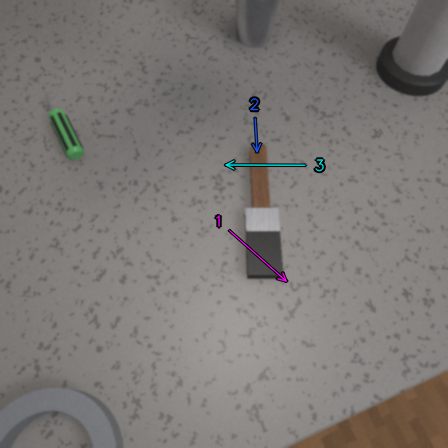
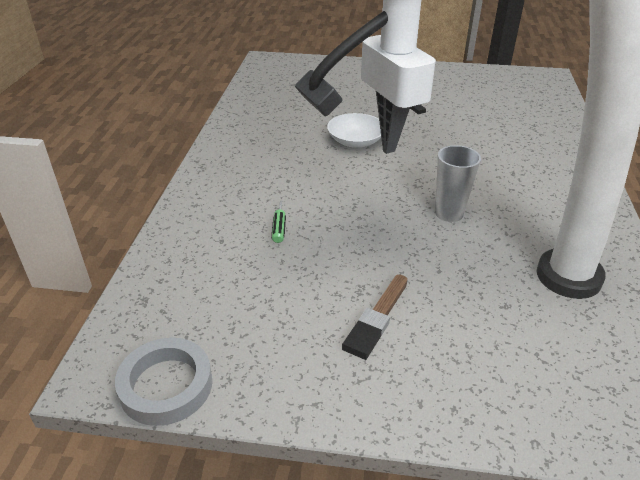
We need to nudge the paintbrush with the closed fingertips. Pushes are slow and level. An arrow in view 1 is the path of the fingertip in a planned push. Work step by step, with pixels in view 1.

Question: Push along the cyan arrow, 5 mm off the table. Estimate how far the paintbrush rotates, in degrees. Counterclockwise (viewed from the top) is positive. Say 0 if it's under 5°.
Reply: Center of mass: (261, 213)
Path: (305, 165) to (226, 164)
Looking along the push, its line passes 61 mm right of the center of mass.
Pushing on the right turns it counterclockwise.
Answer: 31
